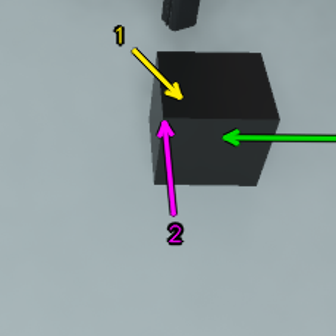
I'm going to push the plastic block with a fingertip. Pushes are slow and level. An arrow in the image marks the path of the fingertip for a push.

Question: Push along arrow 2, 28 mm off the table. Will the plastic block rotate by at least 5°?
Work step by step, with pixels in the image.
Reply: The push goes from (173, 213) to (164, 123).
In the image, it goes mostly up.
The center of mass is at (207, 119).
The push's line passes left of the center of mass.
Pushing up, left of the center of mass, turns it clockwise.
Answer: Yes
